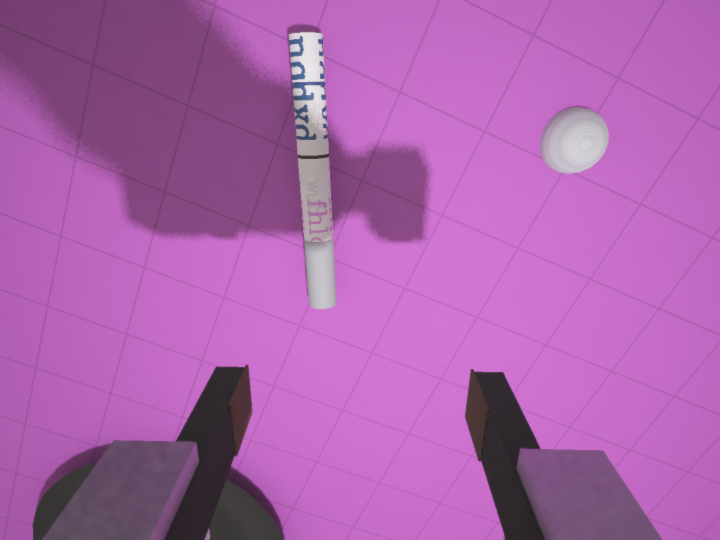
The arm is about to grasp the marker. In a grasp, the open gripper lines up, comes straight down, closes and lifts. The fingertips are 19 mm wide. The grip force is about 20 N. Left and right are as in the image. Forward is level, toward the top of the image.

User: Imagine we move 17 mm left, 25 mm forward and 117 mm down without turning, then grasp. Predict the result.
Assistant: It's held firmly, and lifts cleanly.
